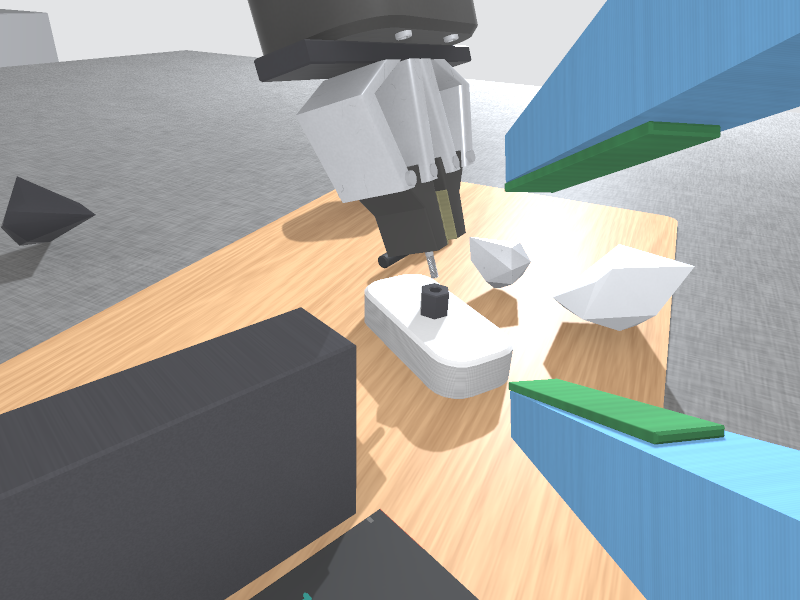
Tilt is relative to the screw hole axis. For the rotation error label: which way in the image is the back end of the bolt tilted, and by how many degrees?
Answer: Left, 17°

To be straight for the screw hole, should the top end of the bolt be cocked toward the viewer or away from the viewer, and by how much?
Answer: Toward the viewer, 12°

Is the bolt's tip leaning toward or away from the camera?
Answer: It's leaning toward the camera.
